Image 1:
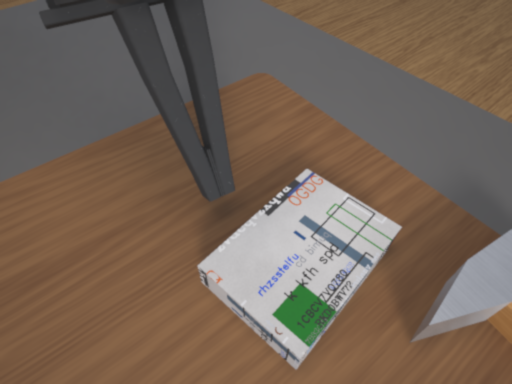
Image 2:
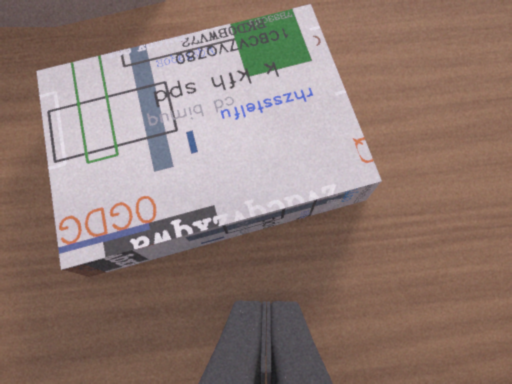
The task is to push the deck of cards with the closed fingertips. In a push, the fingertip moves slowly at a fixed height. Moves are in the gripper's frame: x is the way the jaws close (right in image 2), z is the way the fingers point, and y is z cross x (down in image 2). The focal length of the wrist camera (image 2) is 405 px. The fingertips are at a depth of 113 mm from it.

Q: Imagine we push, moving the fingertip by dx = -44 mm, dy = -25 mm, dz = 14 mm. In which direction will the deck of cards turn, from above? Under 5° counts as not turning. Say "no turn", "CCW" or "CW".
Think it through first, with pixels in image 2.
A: The push goes from [266, 327] to [123, 225].
In image 2, it goes mostly left.
The center of mass is at [203, 136]. Projected to the push's height, it's at [200, 128].
The push's line passes below the center of mass.
Pushing left, below the center of mass, turns it clockwise.
Answer: CW
